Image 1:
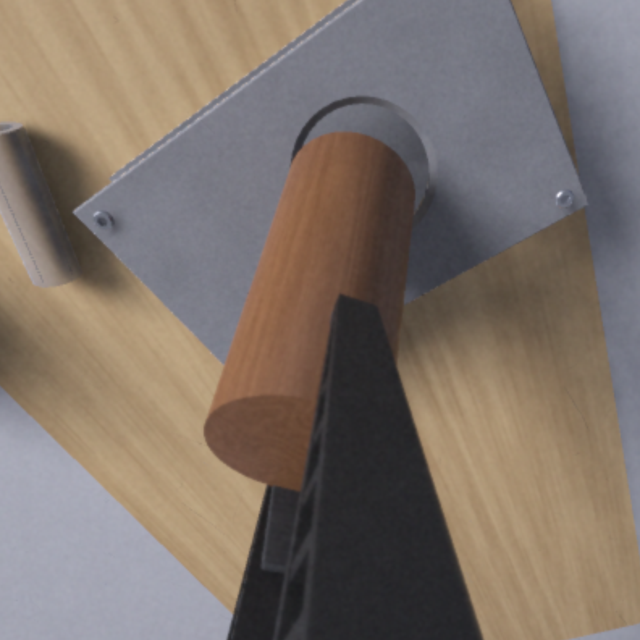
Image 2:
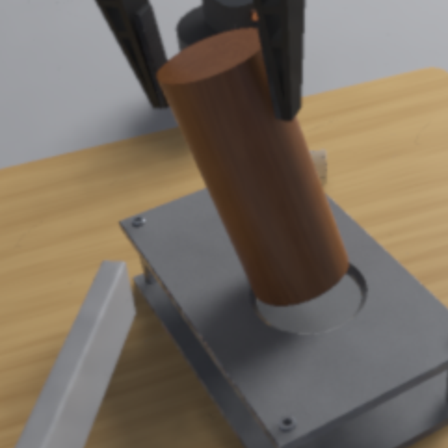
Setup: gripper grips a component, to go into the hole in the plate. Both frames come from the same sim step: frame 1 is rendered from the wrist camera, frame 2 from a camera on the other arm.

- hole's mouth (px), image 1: [364, 177]
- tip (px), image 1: [352, 192]
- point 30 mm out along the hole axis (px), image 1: [364, 222]
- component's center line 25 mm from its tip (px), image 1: [337, 258]
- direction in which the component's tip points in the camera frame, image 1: [0.08, -0.81, 0.59]
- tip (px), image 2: [300, 273]
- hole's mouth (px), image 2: [308, 291]
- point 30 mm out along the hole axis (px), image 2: [303, 217]
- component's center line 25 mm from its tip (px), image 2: [274, 209]
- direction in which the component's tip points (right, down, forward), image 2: [0.32, 0.79, 0.53]
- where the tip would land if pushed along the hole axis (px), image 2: [301, 284]
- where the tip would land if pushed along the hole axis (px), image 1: [352, 186]
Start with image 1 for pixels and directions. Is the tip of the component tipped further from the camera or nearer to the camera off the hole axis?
nearer
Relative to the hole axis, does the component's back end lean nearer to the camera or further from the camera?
further
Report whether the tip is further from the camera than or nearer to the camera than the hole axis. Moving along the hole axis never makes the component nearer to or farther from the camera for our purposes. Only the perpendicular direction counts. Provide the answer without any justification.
further
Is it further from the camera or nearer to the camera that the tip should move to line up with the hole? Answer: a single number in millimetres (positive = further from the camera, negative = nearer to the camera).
-2
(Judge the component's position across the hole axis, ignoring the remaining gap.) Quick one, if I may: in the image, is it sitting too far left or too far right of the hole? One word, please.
left
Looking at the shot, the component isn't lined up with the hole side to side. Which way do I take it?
Right
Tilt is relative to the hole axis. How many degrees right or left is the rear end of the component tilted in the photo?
6.1° left.
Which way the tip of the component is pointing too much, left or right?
It points too much to the right.
